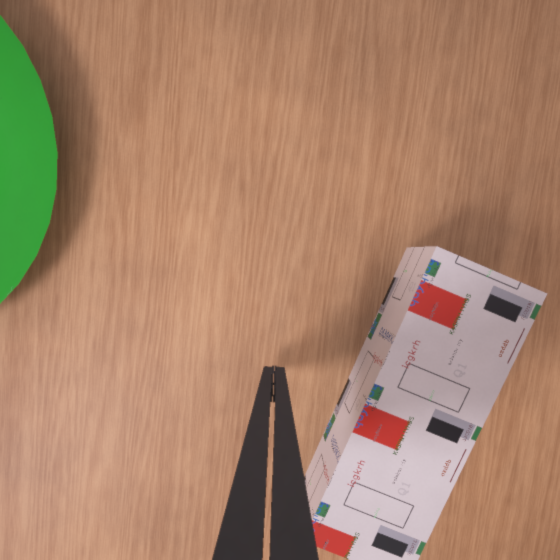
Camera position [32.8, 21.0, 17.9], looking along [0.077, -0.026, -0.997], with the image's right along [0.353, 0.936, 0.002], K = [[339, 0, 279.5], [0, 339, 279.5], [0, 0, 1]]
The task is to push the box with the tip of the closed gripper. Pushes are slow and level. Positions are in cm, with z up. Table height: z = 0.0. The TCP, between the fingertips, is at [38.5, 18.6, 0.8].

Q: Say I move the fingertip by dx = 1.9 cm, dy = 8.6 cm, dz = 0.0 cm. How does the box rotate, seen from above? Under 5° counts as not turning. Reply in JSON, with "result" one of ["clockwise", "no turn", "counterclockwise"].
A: {"result": "clockwise"}

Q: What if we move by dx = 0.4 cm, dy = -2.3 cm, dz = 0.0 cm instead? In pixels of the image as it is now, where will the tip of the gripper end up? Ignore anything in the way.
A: [234, 394]

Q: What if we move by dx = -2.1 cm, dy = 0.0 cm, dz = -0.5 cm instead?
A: [260, 332]

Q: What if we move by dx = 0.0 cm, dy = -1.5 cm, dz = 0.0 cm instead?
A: [247, 382]
